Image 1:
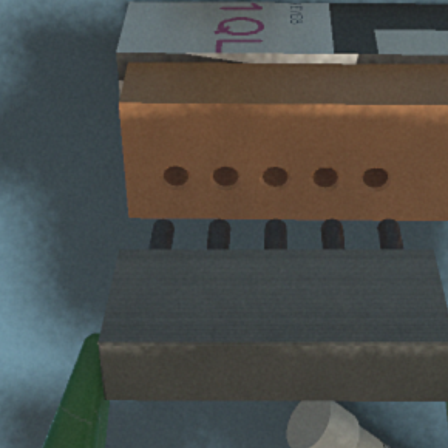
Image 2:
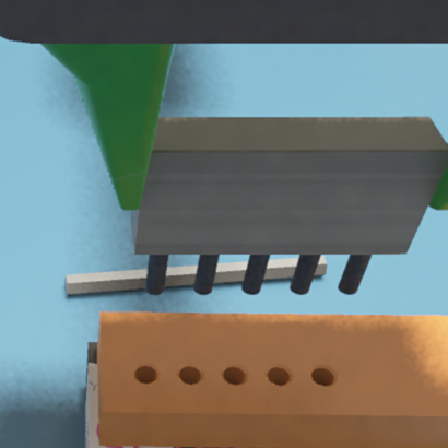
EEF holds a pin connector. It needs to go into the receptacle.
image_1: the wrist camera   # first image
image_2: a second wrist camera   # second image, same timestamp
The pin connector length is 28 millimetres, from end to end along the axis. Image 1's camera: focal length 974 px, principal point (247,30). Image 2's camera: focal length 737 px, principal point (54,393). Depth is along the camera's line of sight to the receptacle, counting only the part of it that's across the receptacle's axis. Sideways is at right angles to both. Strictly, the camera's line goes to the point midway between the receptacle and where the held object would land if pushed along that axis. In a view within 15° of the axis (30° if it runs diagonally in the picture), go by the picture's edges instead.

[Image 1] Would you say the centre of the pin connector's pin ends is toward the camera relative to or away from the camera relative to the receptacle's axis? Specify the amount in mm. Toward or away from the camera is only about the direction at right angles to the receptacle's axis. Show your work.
Image 1: leading end at (275,227), receptacle at (275,178)
Image 2: leading end at (250,288), receptacle at (234,374)
Let g be the gap along the axis, d the offset away from image 1's camera, and s the offset to the right in image 1
s ≈ 0.0 mm
In image 1 it looks 6.9 mm out along the axis: 0.63 g + 0.77 d = 6.9
In image 2 it looks 14.2 mm out along the axis: 0.62 g - 0.73 d + 0.3 s = 14.2
Solving: g = 17.0 mm, d = -5.0 mm
Final answer: toward, 5.0 mm

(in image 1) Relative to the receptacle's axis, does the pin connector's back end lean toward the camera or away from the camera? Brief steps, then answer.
Leading end at (275,227)
20 mm back along its center line: (276,325)
If it were straight, that would be at (276,337)
The difference has a component of 11.5 px toward the camera
At about 5.66 px/mm, that's 11.5 / 5.66 = 2.0 mm
Its back end leans asin(2.0 / 20) = 6° that way, so its leading end points away from the camera
Final answer: toward

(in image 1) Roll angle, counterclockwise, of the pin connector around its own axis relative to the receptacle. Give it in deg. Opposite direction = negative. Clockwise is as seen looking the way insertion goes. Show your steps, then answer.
Across its leading end, its midline runs from (153,227) to (398,227)
Matched to the receptacle, that would run from (153,226) to (398,229)
So it's rolled about 1° counterclockwise
Final answer: 1

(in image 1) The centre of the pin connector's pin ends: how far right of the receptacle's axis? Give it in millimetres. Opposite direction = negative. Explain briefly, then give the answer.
Leading end at (275,227), receptacle at (275,178)
Gap along the axis ≈ 17.1 mm
Pushed straight in, it lands at (275,153)
Its miss has a component of 0.2 px left
Scale that way ≈ 6.29 px/mm
Offset = 0.2 / 6.29 = 0.0 mm
Final answer: 0.0
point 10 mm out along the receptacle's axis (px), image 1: (275,221)
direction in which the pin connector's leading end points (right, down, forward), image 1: [0.02, -0.42, 0.91]
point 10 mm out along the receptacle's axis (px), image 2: (246,339)
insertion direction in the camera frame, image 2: [0.00, 0.57, 0.82]
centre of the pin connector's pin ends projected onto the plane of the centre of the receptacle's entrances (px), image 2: (230,352)

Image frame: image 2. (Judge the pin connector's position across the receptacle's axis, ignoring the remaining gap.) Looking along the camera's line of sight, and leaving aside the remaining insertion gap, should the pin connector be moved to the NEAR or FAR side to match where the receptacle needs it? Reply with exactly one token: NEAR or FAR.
NEAR

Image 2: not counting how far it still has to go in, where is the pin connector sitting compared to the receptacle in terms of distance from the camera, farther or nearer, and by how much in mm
farther, 4.7 mm
